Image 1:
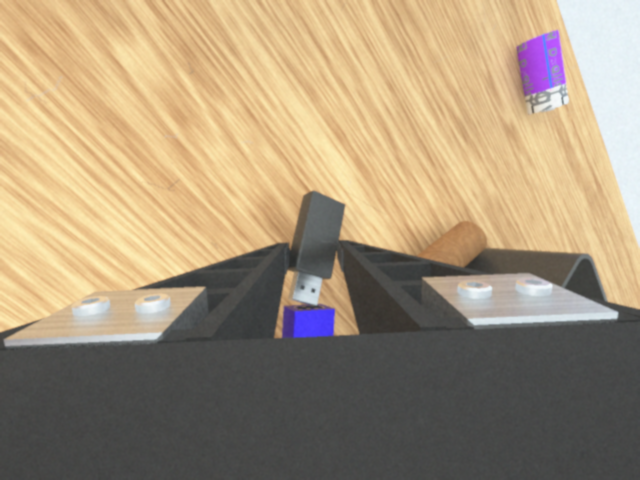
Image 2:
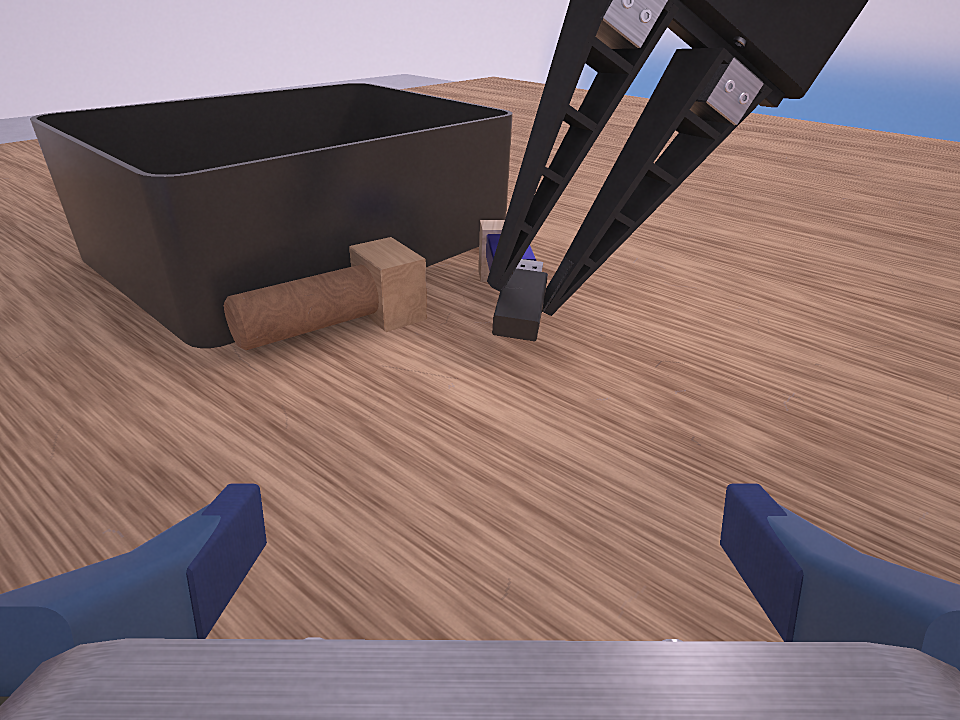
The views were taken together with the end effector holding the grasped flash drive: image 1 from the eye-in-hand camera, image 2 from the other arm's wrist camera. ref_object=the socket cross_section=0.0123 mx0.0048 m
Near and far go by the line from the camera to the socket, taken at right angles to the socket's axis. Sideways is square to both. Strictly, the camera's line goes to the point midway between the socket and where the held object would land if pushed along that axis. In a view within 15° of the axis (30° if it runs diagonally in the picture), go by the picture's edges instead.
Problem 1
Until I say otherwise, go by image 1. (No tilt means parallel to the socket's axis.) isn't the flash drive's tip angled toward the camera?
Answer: yes
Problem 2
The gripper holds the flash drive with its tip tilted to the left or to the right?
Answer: The tip is tilted to the left.
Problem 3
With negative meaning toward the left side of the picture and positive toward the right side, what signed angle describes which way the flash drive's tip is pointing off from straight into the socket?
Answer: -9°
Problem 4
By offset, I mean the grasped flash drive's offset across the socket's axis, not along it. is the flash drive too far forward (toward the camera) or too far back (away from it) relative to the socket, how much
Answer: too far forward, 7 mm
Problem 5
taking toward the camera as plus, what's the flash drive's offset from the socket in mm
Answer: +7 mm
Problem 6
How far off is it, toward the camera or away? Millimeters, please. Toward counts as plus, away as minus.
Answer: +7 mm
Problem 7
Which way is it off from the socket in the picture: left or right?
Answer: Left
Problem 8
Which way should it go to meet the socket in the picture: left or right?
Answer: Right
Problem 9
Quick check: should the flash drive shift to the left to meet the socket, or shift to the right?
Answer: It should shift to the right.
